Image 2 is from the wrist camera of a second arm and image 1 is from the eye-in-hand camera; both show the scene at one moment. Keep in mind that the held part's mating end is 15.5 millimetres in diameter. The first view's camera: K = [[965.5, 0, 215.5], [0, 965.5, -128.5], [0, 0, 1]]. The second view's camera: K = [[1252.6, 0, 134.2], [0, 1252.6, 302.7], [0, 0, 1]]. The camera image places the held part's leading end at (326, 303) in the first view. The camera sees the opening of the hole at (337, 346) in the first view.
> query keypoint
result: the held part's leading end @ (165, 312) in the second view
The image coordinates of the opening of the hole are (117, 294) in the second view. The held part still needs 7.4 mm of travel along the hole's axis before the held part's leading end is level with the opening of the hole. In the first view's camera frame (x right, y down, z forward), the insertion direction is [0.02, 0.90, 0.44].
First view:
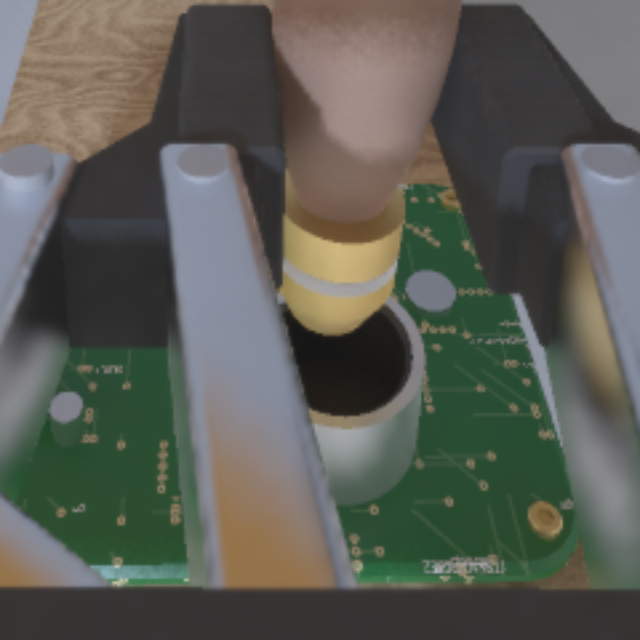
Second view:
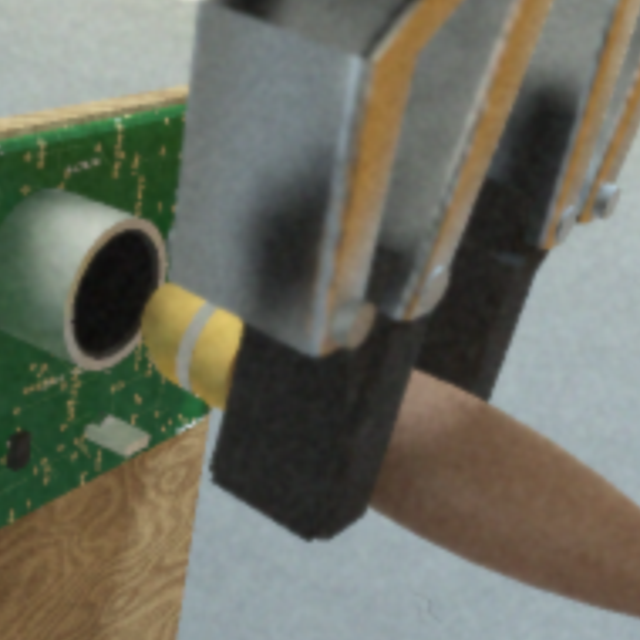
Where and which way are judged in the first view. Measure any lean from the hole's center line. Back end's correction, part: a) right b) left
b

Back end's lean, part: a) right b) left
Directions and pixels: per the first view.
a

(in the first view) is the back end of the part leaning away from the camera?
yes
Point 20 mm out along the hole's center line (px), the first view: (343, 234)

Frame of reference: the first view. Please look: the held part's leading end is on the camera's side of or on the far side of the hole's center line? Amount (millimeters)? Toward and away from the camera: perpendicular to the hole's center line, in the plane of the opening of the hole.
Far side, 0.3 mm
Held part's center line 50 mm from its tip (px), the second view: (484, 485)
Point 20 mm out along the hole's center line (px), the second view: (234, 342)
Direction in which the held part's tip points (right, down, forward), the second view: [-0.72, -0.39, 0.57]
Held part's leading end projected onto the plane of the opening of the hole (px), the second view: (123, 295)
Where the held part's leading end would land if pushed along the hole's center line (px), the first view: (325, 343)
